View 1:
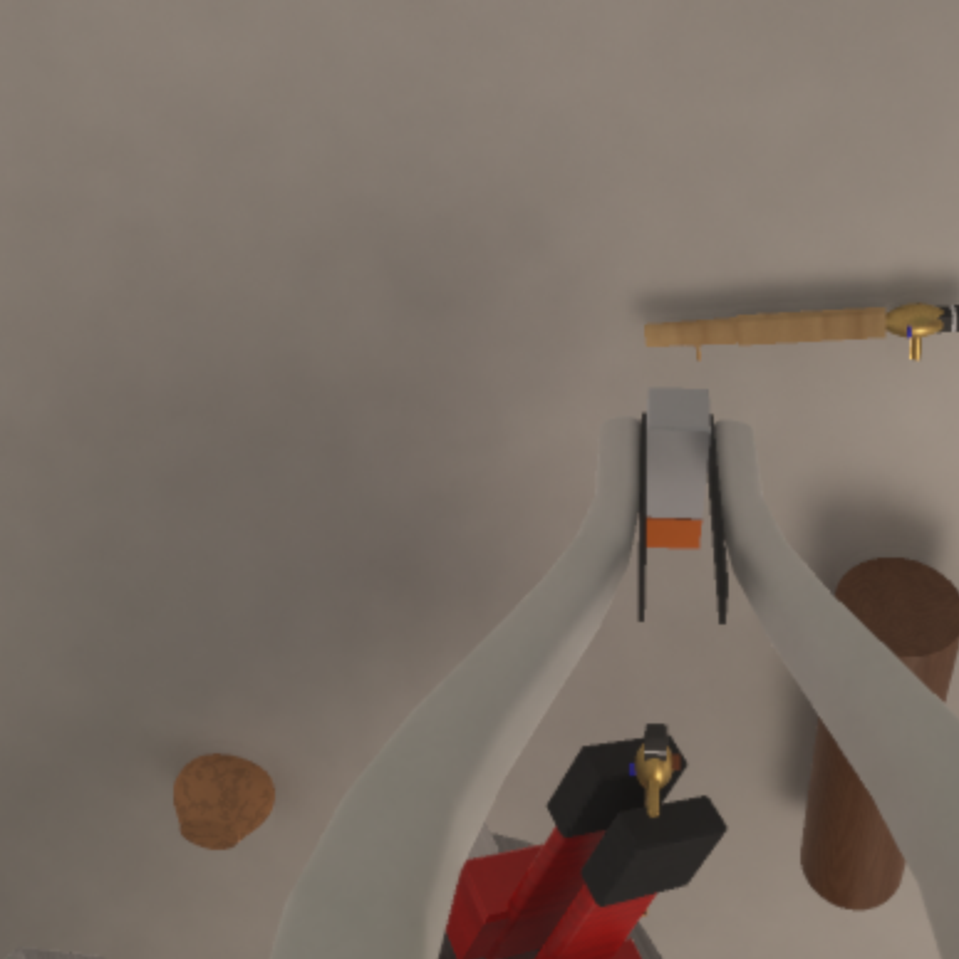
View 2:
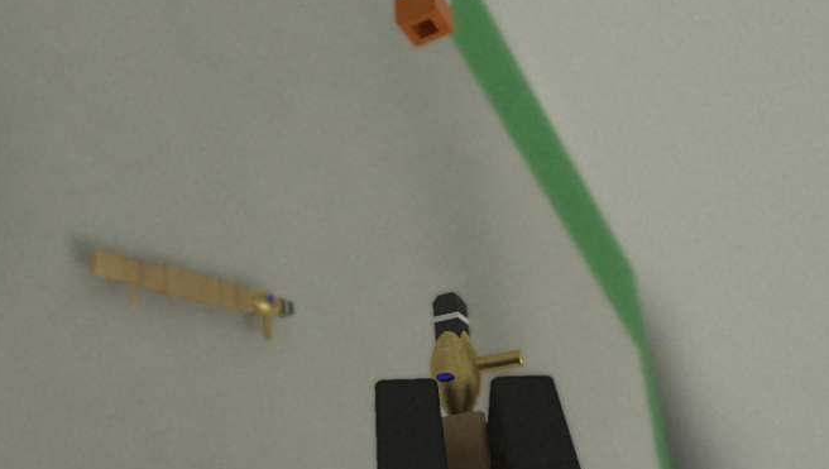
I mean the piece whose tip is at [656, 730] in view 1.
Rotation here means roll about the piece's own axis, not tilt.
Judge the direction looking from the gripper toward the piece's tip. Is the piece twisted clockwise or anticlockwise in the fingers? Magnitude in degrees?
Anticlockwise, 29°
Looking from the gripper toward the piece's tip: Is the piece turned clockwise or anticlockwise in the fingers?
Anticlockwise
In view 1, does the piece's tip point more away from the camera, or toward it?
Toward
